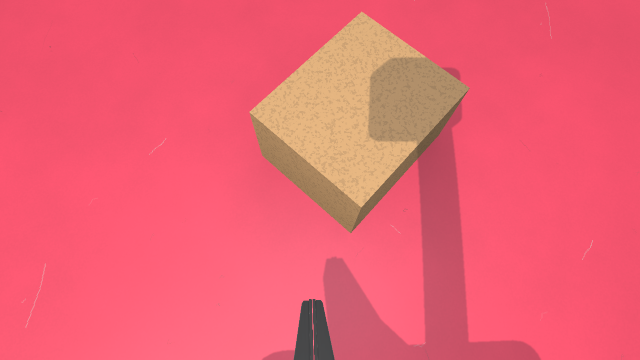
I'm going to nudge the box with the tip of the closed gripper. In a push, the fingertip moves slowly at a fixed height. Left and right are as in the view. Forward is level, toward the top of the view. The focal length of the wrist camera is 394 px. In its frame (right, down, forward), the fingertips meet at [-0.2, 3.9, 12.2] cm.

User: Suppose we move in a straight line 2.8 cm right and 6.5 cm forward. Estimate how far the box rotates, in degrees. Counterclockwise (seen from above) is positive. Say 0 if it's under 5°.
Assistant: 28

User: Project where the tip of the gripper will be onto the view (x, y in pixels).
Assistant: [390, 121]

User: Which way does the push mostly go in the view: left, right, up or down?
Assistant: up

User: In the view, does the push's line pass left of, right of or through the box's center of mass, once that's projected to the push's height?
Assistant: Right of it

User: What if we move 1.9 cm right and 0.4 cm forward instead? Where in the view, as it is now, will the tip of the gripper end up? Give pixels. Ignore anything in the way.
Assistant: [374, 293]

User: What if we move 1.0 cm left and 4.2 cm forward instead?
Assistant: [283, 180]
